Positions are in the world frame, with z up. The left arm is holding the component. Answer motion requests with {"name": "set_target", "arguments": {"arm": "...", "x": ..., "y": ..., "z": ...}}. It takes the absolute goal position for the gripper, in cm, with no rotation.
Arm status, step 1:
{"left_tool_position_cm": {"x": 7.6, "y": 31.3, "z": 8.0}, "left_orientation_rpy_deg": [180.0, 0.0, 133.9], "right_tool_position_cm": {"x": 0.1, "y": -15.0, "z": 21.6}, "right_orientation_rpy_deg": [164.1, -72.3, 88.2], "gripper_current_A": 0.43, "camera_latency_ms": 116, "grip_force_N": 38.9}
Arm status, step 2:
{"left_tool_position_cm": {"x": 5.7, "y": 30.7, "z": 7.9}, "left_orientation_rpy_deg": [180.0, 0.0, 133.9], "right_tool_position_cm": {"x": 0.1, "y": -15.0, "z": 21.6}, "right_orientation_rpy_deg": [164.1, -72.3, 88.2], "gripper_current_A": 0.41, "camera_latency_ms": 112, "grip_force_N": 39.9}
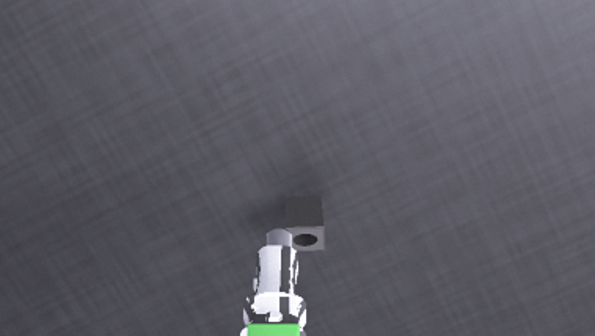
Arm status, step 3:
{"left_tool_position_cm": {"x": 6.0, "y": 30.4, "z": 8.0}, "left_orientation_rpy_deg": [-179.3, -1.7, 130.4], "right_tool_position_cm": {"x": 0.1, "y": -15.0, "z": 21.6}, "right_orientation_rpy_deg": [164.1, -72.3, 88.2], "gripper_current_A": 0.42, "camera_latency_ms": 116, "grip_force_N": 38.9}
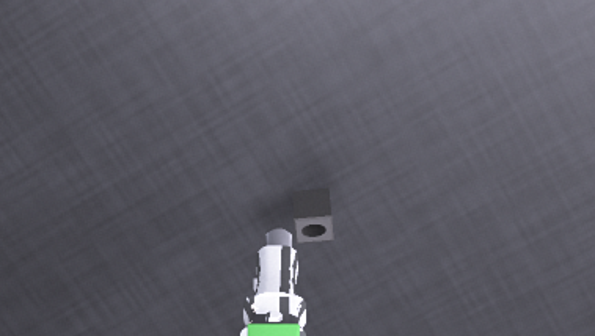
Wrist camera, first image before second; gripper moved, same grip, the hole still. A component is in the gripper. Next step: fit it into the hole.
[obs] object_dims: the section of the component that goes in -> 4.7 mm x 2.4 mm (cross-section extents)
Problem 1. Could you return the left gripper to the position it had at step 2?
{"name": "set_target", "arguments": {"arm": "left", "x": 5.7, "y": 30.7, "z": 7.9}}
